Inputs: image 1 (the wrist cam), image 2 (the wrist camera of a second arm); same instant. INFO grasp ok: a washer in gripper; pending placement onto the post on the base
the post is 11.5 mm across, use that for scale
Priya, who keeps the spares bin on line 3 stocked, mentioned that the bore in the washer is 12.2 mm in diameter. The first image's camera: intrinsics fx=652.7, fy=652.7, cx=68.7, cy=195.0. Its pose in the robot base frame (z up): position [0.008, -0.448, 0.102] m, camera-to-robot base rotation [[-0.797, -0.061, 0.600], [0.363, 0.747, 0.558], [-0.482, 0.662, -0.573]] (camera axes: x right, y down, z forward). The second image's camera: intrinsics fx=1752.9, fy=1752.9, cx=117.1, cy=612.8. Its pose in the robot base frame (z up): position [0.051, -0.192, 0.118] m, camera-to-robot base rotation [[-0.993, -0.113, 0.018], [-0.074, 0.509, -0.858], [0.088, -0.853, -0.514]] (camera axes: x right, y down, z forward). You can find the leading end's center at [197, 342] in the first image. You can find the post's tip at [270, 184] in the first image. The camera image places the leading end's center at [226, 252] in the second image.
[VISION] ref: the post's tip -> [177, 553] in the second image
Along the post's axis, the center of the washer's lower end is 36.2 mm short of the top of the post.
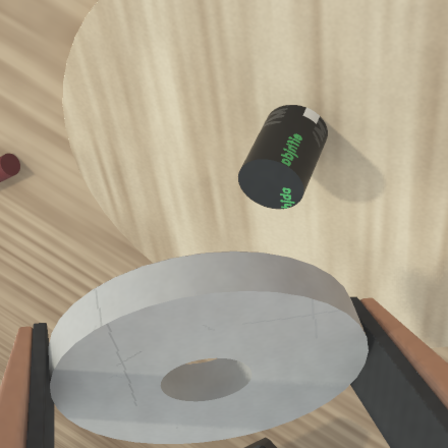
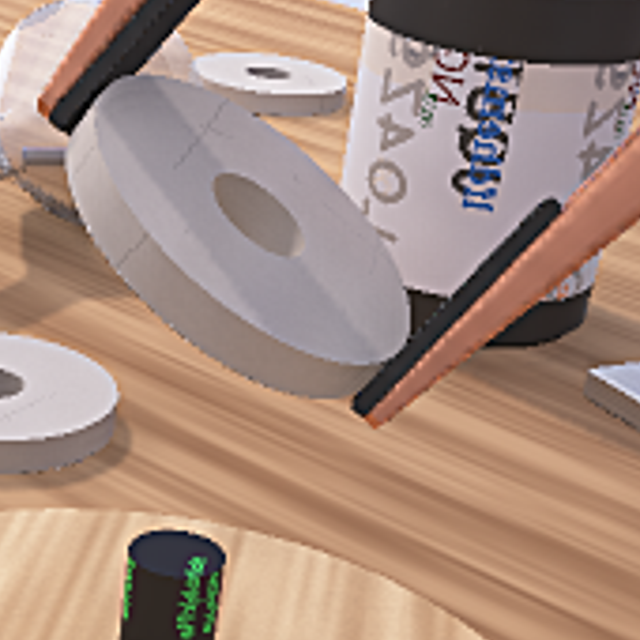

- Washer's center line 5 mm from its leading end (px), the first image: [204, 375]
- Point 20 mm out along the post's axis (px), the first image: [231, 268]
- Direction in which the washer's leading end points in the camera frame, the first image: [-0.05, -0.73, 0.68]
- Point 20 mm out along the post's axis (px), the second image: [195, 397]
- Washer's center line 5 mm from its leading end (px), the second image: [254, 220]
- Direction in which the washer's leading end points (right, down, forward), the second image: [-0.55, 0.57, 0.61]
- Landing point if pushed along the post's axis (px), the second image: [190, 545]
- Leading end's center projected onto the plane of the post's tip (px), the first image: [276, 174]

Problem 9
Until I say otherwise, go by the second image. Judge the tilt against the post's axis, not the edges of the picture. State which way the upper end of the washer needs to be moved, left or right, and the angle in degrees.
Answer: Left, 29.8 degrees

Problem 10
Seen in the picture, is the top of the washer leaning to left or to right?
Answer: right

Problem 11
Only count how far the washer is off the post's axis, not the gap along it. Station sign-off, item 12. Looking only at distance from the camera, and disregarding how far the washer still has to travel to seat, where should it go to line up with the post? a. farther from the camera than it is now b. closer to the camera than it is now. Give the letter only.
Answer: b

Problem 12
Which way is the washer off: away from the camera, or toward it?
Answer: away

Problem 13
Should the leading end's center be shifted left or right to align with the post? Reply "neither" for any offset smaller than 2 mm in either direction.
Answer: neither

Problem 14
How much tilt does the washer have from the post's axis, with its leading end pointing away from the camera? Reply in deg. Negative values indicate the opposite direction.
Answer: 11.9

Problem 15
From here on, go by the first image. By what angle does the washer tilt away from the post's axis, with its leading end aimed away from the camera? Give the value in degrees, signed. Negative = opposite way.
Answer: 4.7
